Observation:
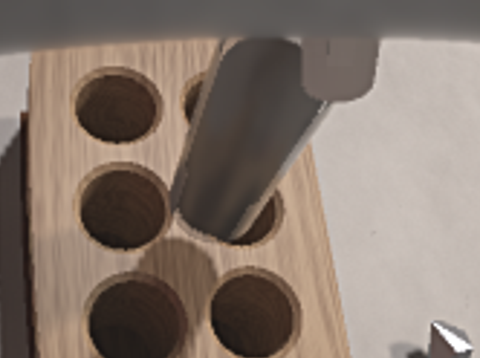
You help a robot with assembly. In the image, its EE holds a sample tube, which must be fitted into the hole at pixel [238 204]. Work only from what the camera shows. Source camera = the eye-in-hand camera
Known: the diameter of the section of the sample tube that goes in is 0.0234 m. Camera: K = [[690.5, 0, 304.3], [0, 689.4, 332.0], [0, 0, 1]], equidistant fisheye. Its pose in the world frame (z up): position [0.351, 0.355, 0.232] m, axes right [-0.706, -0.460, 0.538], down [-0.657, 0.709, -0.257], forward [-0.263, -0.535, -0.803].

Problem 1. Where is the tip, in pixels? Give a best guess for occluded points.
[212, 202]
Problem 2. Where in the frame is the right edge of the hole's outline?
[278, 210]
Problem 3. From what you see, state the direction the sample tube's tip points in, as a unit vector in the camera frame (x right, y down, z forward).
[-0.29, 0.17, 0.94]
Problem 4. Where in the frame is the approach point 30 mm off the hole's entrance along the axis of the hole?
[270, 158]
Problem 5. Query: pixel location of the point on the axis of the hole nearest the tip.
[262, 169]
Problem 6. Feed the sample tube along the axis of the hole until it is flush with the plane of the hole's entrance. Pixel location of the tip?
[192, 235]
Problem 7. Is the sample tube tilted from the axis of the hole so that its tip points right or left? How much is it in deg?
5 degrees right
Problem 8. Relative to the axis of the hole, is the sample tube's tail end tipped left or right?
left
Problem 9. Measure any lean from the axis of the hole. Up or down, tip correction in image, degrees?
Down 5°
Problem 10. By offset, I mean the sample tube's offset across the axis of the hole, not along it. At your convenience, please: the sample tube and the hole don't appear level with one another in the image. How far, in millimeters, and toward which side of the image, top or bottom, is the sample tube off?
Toward the bottom, 12.3 mm
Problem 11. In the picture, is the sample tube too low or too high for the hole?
It's too low in the picture.
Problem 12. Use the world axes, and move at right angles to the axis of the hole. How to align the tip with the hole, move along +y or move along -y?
-y
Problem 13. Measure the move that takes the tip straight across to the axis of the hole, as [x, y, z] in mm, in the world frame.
[-3.9, -17.4, 2.9]
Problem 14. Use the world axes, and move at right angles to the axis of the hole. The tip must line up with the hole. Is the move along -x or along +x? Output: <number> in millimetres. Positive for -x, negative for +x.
+3.9
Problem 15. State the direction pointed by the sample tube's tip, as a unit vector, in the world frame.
[-0.16, -0.25, -0.96]
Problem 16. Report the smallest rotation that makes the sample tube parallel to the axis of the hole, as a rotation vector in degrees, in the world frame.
[7, -1, -1]
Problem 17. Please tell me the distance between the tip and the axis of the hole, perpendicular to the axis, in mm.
18.1
